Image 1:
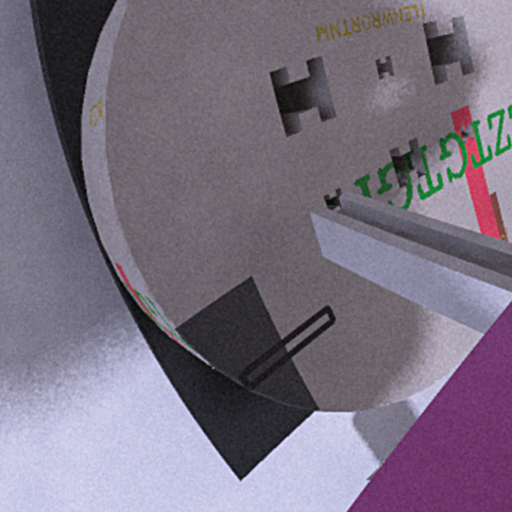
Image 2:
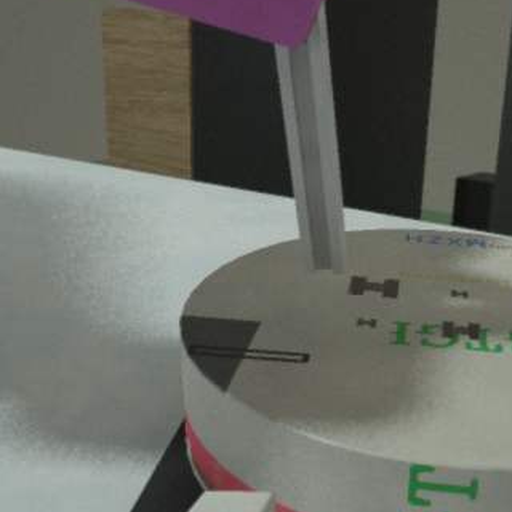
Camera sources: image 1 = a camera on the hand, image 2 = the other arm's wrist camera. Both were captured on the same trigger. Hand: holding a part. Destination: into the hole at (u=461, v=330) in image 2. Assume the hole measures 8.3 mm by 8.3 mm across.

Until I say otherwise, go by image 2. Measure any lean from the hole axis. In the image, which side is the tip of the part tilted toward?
Right
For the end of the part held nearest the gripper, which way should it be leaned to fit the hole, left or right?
right
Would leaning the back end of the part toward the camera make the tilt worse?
Yes
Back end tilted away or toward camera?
toward
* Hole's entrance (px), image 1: (408, 162)
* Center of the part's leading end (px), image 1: (335, 223)
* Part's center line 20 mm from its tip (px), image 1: (414, 255)
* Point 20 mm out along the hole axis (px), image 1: (480, 159)
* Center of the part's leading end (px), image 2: (326, 265)
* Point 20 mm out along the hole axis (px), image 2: (471, 242)
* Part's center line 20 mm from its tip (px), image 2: (316, 173)
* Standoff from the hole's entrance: 12.2 mm
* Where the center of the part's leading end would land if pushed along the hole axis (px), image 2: (324, 318)
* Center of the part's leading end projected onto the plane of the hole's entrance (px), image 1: (298, 221)
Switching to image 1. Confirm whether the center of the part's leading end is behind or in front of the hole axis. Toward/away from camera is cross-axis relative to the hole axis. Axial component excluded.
In front
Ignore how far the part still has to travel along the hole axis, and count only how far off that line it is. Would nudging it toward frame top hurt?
No
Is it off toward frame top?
No
